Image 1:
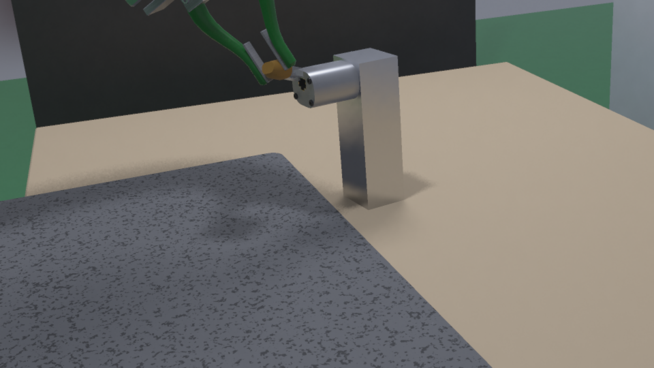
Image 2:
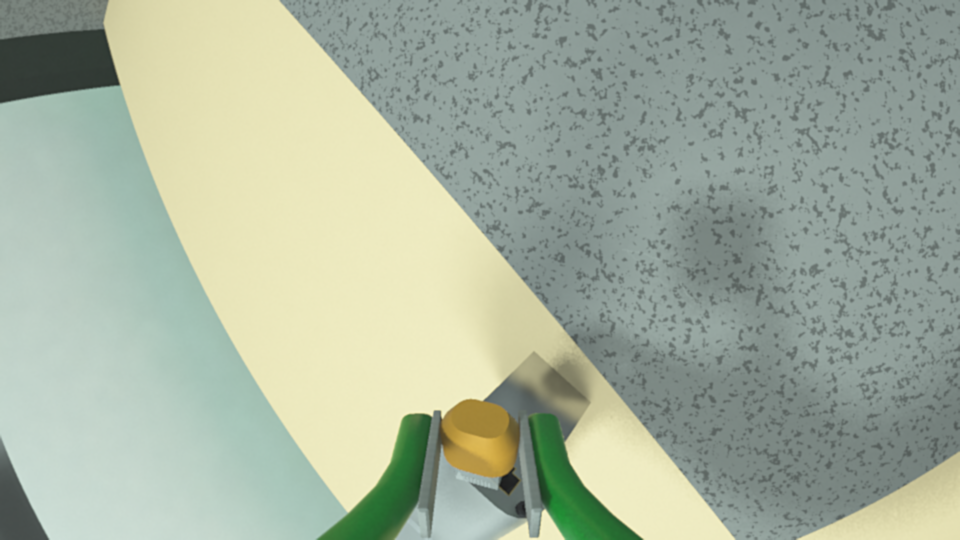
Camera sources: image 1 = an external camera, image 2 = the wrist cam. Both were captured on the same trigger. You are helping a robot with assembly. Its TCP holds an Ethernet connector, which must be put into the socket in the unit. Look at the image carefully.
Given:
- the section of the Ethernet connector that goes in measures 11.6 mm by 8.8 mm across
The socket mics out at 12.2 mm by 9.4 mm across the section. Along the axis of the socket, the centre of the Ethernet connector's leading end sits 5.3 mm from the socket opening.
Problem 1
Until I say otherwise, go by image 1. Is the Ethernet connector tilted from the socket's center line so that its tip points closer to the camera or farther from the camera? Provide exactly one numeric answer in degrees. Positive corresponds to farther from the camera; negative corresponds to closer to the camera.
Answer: 24

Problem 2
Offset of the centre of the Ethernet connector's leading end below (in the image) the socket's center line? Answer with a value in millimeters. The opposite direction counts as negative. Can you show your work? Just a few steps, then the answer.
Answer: Tip at (297, 73), socket at (302, 82)
Gap along the axis ≈ 5.3 mm
Pushed straight in, it lands at (303, 72)
Its miss has a component of 9.8 px up in the image
Scale that way ≈ 1.32 px/mm
Offset = 9.8 / 1.32 = 7.4 mm
Answer: -7.4

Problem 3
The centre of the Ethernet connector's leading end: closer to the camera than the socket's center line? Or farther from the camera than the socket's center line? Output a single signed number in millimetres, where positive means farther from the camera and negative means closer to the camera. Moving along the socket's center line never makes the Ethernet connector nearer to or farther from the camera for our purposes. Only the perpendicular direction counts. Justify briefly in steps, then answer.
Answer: Image 1: tip at (297, 73), socket at (302, 82)
Image 2: tip at (480, 473), socket at (499, 473)
Let g be the gap along the axis, d the offset away from image 1's camera, and s the offset downward in image 1
s ≈ -7.4 mm
In image 1 it looks 1.9 mm out along the axis: 0.91 g + 0.42 d = 1.9
In image 2 it looks -3.3 mm across the axis (down is positive): 0.92 d - 0.4 s = -3.3
Solving: g = 5.2 mm, d = -6.8 mm
Answer: -6.8

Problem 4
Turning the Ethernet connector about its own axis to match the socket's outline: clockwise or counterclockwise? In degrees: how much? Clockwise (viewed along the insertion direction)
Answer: clockwise, 20°
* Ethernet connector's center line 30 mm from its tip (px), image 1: (270, 68)
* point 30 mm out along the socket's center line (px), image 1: (266, 90)
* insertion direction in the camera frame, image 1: [0.88, -0.23, 0.42]
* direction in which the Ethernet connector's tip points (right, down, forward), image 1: [0.65, 0.04, 0.76]
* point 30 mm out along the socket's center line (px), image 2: (558, 422)
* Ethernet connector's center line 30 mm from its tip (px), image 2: (480, 423)
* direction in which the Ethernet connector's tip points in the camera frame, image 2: [0.00, 0.73, 0.69]
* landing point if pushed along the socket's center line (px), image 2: (471, 481)
